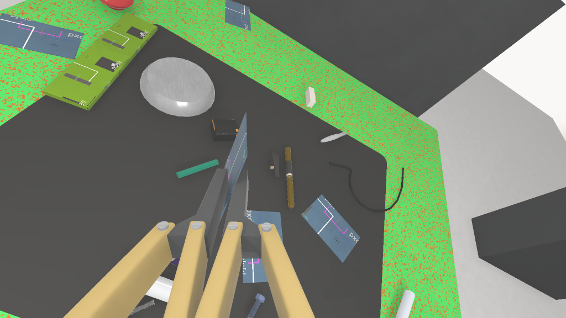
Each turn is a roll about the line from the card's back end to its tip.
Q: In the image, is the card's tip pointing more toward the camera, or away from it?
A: Away
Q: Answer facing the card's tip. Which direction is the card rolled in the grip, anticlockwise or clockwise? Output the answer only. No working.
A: Anticlockwise
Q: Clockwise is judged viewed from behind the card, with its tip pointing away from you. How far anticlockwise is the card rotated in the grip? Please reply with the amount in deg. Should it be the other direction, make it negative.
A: -22
